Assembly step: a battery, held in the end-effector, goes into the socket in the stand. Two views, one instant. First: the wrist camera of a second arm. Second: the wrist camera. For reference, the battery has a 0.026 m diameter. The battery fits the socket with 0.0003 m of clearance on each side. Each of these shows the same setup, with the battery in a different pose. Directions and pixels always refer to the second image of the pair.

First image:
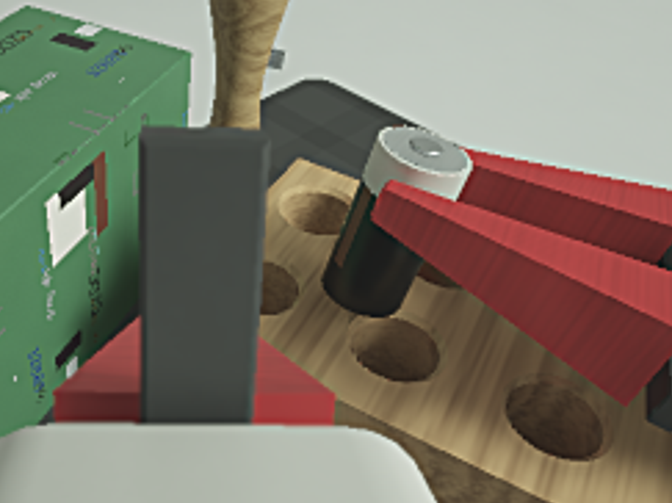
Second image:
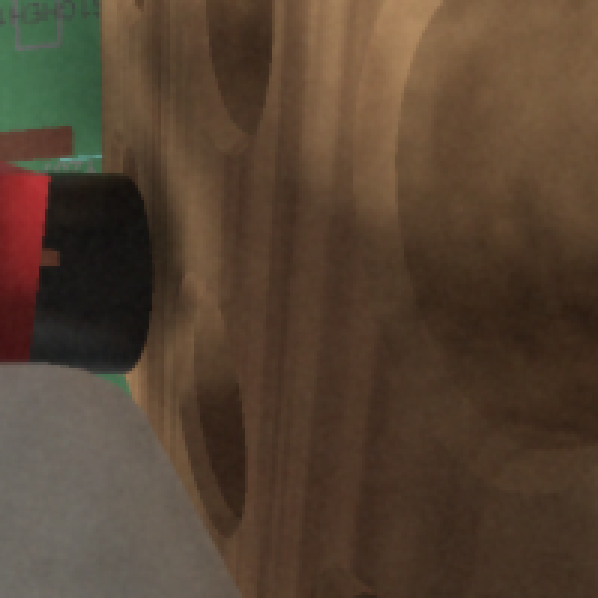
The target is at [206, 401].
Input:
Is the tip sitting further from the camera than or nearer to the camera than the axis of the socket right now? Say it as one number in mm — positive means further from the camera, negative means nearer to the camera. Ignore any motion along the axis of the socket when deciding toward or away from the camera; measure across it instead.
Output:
9.5
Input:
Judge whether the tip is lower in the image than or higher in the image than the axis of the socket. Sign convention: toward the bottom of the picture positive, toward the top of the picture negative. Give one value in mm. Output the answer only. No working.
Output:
-16.3
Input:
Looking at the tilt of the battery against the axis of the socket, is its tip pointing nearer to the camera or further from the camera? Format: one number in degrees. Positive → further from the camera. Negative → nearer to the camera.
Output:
8
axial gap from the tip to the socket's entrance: 6.5 mm

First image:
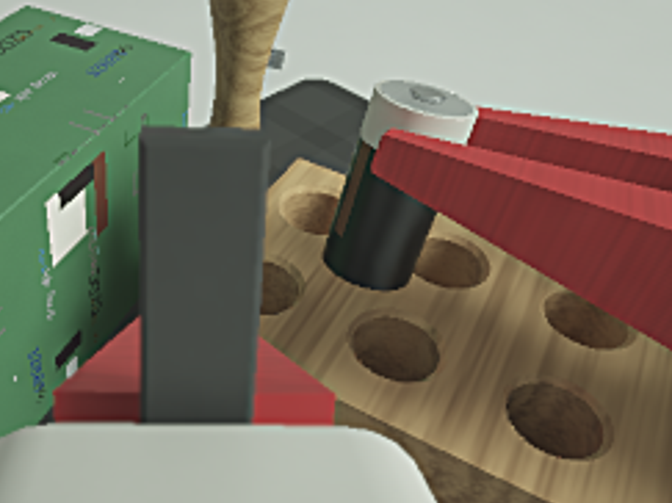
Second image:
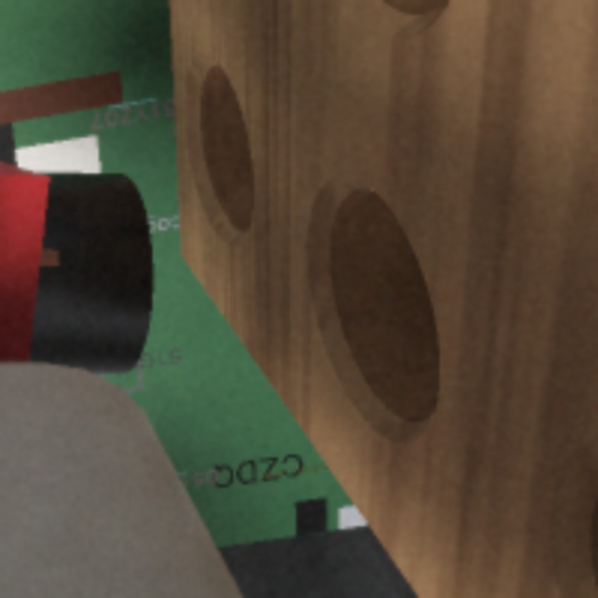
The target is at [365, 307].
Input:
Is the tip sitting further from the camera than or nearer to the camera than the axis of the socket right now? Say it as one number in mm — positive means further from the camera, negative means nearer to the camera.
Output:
13.5
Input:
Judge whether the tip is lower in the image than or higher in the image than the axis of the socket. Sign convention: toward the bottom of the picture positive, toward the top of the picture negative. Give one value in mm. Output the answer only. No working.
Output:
-8.7
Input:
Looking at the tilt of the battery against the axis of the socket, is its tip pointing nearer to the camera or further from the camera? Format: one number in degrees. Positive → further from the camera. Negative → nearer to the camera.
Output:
7
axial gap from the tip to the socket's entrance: 23.4 mm
